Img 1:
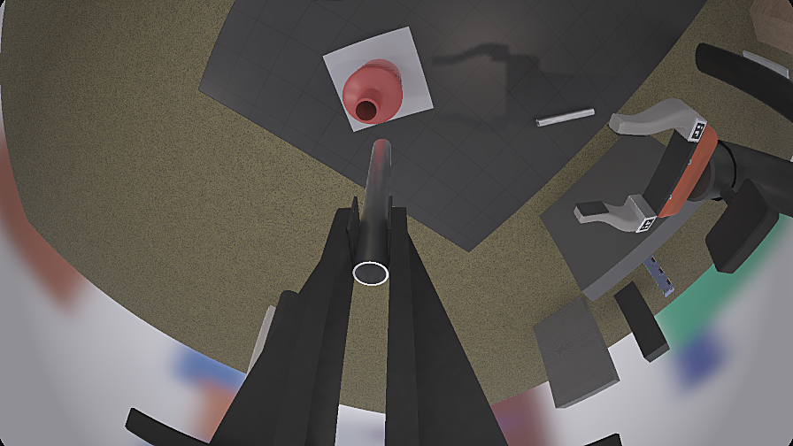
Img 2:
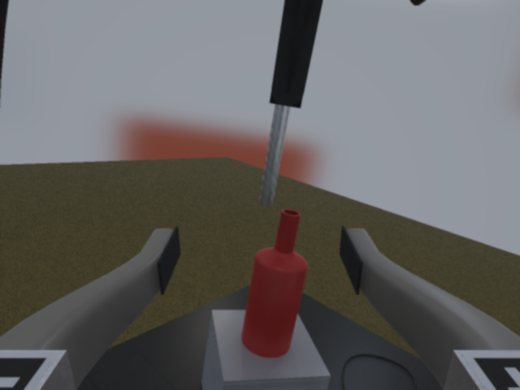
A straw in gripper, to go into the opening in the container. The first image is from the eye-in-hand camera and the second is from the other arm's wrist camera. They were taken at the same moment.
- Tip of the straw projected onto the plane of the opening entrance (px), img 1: (382, 143)
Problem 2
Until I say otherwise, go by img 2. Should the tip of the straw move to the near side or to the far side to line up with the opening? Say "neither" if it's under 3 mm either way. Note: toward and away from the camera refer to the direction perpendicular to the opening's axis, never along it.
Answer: Far side
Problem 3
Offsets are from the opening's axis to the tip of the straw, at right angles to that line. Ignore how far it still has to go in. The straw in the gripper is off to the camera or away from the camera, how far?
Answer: To the camera, 10 mm.
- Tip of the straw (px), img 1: (382, 147)
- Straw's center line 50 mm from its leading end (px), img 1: (377, 192)
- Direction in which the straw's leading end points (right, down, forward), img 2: [-0.16, 0.95, 0.28]
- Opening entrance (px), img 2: (291, 212)
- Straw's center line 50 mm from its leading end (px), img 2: (277, 136)
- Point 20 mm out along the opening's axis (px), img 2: (296, 187)
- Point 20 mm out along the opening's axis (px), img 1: (361, 121)
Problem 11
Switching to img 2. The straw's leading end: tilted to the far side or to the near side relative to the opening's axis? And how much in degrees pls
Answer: Far side, 1 degree
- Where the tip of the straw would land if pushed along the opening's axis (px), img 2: (264, 211)
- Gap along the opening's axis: 6 mm
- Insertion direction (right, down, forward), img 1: [0.01, -0.61, 0.79]
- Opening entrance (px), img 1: (366, 110)
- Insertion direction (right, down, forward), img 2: [-0.16, 0.95, 0.27]
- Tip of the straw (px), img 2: (265, 204)
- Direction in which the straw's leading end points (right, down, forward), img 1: [-0.01, -0.61, 0.79]
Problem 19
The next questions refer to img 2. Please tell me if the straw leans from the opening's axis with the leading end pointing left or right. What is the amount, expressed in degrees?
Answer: 0 degrees
